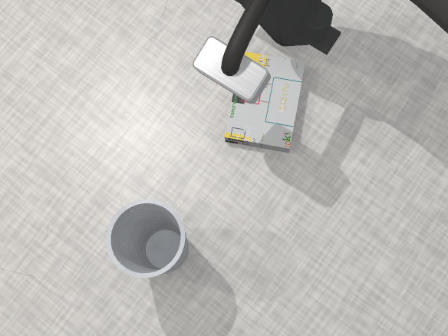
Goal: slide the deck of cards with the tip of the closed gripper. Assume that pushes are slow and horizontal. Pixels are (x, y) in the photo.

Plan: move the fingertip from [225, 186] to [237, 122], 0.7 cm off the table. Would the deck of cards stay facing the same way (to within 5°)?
No
